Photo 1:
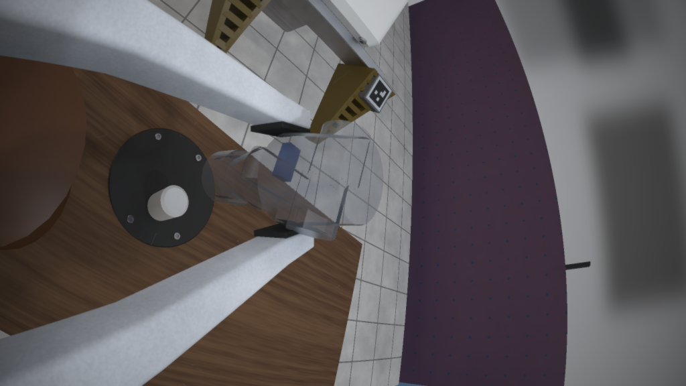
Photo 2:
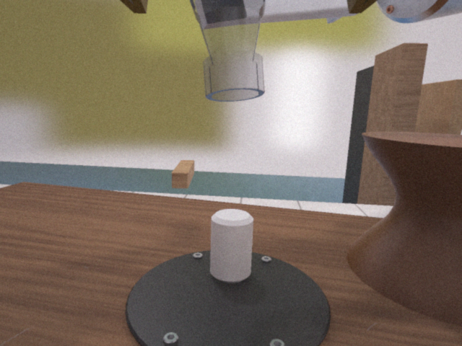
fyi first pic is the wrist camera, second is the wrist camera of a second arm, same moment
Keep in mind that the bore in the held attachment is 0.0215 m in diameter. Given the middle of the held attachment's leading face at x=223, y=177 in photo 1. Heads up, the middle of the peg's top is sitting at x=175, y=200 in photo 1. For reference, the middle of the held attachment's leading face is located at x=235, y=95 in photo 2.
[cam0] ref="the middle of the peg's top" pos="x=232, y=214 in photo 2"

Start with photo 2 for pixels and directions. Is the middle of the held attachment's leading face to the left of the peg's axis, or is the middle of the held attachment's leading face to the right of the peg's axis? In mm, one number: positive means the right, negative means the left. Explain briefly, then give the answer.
Leading end at x=235, y=95, peg at x=232, y=214
Gap along the axis ≈ 57.7 mm
Pushed straight on, it lands at x=230, y=217
Its miss has a component of 1.7 px to the left
Scale that way ≈ 2.03 px/mm
Offset = 1.7 / 2.03 = 0.8 mm
Final answer: -0.8
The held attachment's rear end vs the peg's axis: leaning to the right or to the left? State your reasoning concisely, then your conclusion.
Leading end at x=235, y=95
30 mm back along its center line: x=230, y=28
If it were straight, that would be at x=237, y=23
The difference has a component of 7.2 px to the left
At about 2.29 px/mm, that's 7.2 / 2.29 = 3.1 mm
Its rear end leans asin(3.1 / 30) = 6° that way, so its leading end points to the right
Final answer: left
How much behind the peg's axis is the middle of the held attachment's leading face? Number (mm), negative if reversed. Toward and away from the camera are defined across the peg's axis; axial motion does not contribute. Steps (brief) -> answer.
Photo 2: leading end at x=235, y=95, peg at x=232, y=214
Photo 1: leading end at x=223, y=177, peg at x=175, y=200
Let g be the gap along the axis, d the offset away from photo 2's camera, and s the offset to the right in photo 2
s ≈ -0.8 mm
In photo 2 it looks 52.9 mm out along the axis: 0.94 g + 0.33 d = 52.9
In photo 1 it looks -3.2 mm across the axis (down is positive): 0.8 d - 0.59 s = -3.2
Solving: g = 57.9 mm, d = -4.6 mm
Final answer: -4.6
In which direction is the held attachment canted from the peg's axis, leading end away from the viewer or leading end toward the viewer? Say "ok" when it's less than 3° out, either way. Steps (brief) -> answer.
If it were straight, the held attachment would be seen about 92° from end-on
It's seen about 102° from end-on
Its rear end leans 102 - 92 = 10° away from the viewer, so its leading end points toward the viewer
Final answer: toward
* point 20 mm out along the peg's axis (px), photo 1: x=188, y=196
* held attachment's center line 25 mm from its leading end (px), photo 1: x=253, y=177
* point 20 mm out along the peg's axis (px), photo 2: x=233, y=175
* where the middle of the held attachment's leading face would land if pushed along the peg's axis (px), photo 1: x=178, y=194
